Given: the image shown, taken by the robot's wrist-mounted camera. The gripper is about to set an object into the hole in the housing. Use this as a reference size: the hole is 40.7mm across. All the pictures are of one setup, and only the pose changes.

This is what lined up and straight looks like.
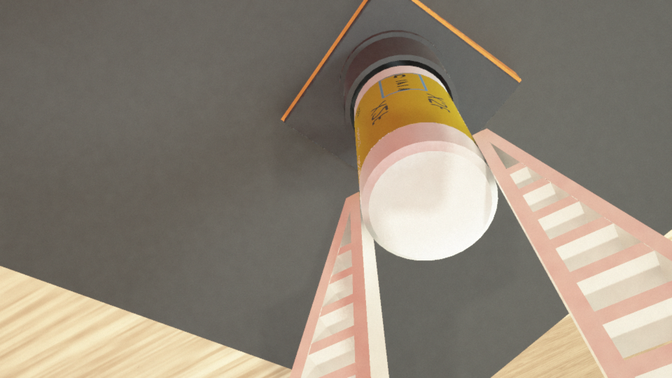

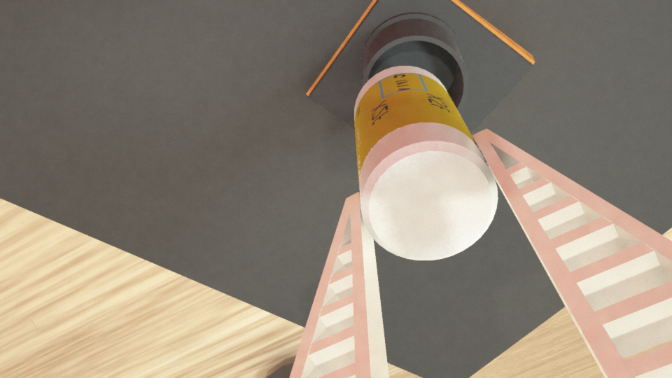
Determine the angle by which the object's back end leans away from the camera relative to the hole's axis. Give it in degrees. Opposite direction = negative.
-1
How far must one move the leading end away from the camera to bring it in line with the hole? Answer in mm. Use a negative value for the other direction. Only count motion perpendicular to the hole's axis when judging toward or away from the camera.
-1.3
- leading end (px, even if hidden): (401, 111)
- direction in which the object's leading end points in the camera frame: [0.00, -0.46, 0.89]
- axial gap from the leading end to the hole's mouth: 21.1 mm

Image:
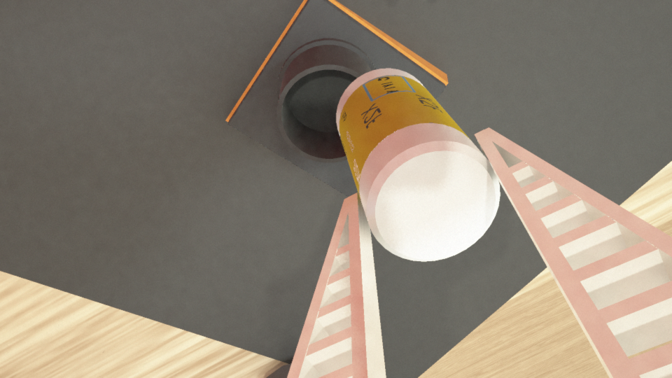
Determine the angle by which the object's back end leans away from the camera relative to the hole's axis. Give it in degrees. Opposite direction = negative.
-2
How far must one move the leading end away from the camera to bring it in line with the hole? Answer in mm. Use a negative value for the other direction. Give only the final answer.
4.9
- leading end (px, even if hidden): (383, 114)
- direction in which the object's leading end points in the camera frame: [-0.11, -0.45, 0.89]
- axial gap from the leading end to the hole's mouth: 17.7 mm

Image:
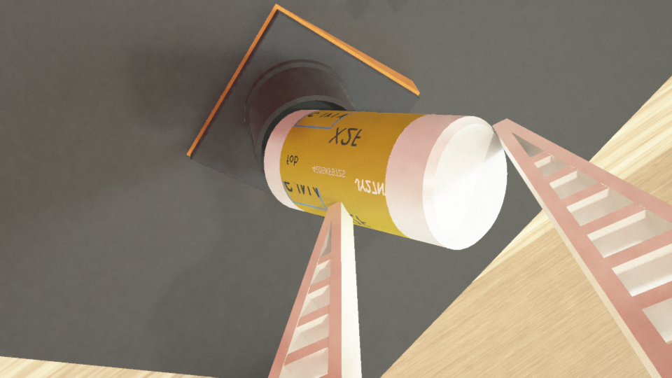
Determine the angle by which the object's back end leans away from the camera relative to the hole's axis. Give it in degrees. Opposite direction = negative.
-10
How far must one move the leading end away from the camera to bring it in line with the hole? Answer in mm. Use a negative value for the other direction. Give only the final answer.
2.5
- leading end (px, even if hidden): (302, 159)
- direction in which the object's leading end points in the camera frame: [-0.65, -0.13, 0.75]
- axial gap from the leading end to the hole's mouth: 10.0 mm
